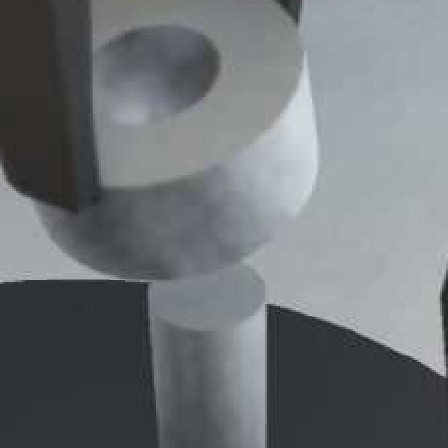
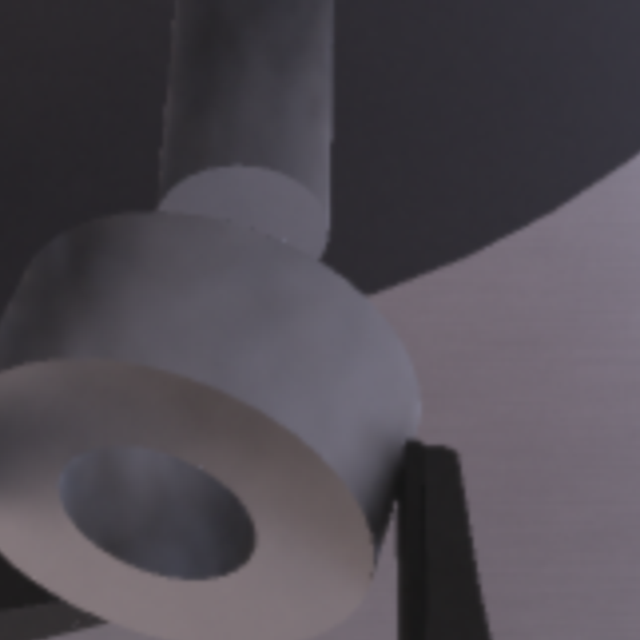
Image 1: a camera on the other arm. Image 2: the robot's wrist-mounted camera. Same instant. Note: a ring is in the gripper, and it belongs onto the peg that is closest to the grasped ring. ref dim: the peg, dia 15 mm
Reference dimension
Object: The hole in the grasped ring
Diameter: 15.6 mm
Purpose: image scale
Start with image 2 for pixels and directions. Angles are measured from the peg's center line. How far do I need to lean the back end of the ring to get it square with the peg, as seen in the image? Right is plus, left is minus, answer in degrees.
14°
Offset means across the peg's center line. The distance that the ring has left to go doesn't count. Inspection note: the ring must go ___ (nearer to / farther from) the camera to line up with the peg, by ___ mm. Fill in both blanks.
Farther from, 3 mm
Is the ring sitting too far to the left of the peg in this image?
Yes
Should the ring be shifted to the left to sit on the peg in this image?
No
